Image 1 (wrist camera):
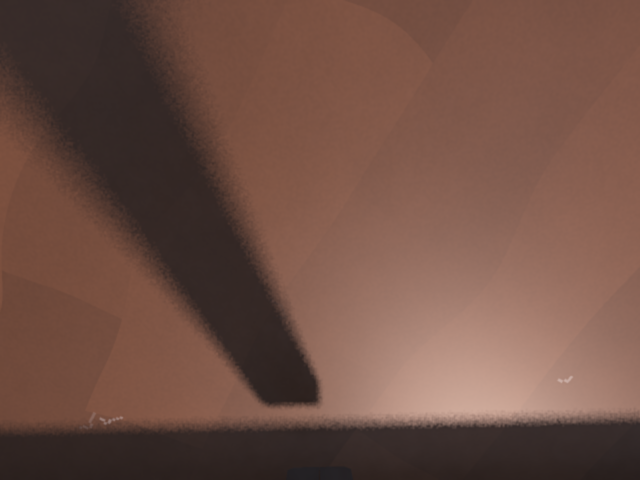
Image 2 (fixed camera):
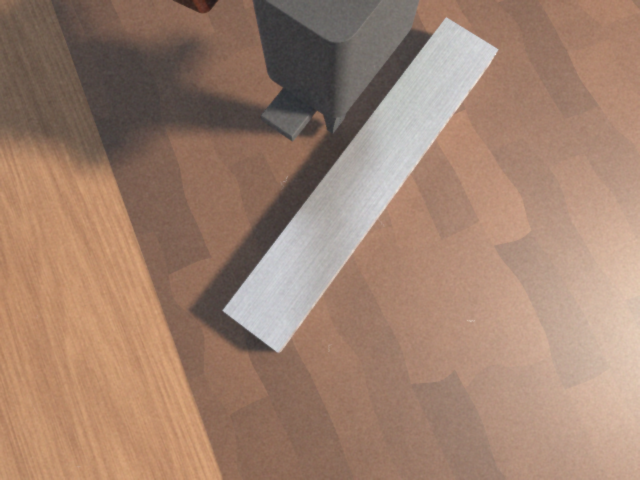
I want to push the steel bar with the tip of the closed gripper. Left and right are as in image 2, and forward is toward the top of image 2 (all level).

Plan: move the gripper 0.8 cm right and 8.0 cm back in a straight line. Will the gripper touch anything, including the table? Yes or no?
Yes
